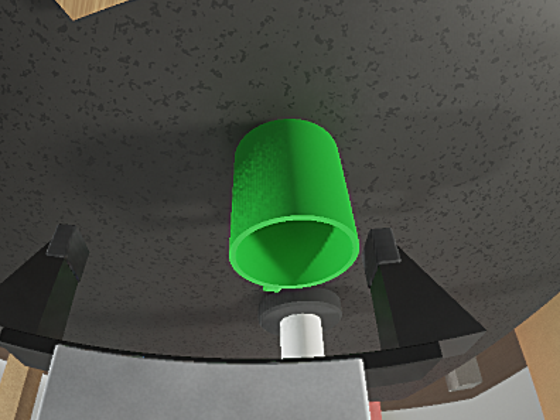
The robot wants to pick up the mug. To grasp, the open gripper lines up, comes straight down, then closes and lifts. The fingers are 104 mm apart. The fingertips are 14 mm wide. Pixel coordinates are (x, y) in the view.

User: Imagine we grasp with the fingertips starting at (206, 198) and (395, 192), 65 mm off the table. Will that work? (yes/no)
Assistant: no
